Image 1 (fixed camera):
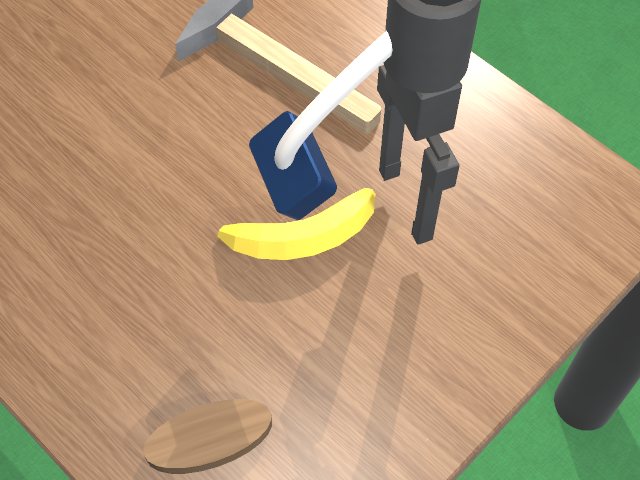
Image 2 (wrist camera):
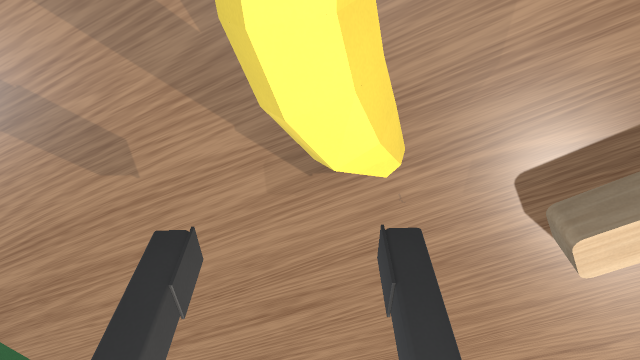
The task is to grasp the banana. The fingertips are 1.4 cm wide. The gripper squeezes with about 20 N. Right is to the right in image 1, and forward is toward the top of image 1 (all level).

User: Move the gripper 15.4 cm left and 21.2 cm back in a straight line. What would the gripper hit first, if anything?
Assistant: The banana
